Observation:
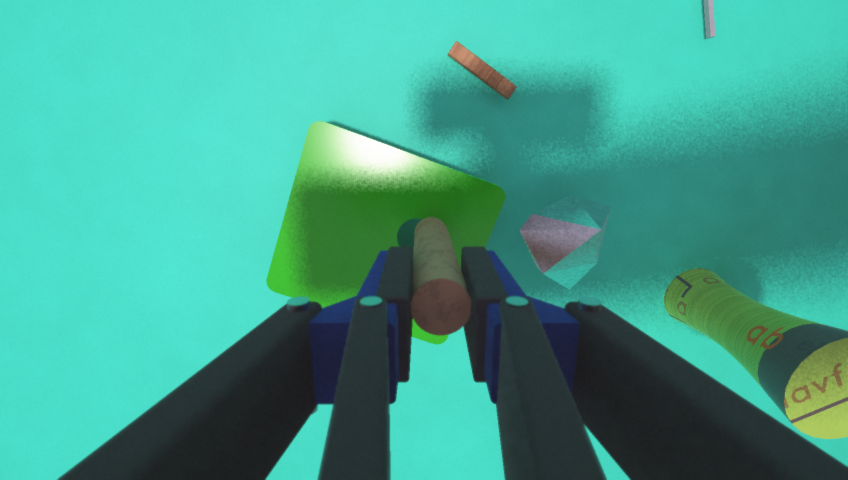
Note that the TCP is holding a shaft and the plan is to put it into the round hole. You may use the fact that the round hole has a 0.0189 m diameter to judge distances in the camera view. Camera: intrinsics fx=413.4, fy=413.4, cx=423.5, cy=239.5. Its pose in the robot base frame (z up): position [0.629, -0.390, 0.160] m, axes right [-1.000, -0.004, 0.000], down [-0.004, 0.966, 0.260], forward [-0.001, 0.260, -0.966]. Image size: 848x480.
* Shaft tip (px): (431, 233)
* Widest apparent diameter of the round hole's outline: 40 px
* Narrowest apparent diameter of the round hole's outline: 38 px
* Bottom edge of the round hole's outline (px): (417, 257)
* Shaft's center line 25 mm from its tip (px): (432, 246)
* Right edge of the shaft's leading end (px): (447, 233)
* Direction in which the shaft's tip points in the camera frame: [-0.01, -0.23, 0.97]

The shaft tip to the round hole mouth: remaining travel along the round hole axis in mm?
Unclear when looking along the axis: roughly 0 to 11 mm. A look from the side would settle it.
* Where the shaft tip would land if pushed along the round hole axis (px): (430, 231)

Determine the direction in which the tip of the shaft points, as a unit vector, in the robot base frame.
[0.01, 0.03, -1.00]

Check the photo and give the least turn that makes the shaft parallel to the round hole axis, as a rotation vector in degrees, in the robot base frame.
[-2, 1, 0]

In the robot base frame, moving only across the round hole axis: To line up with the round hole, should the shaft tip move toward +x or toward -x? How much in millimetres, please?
6.5 mm +x

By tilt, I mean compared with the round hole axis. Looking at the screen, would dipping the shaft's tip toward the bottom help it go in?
No

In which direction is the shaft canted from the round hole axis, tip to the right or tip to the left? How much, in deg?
0.7 deg left

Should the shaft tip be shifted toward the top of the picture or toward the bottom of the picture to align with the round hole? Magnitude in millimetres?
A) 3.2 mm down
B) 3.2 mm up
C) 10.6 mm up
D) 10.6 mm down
A

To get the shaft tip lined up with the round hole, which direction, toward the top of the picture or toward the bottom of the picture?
Down

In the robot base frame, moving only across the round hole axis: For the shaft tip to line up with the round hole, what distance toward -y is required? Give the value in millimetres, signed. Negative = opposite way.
-3.2
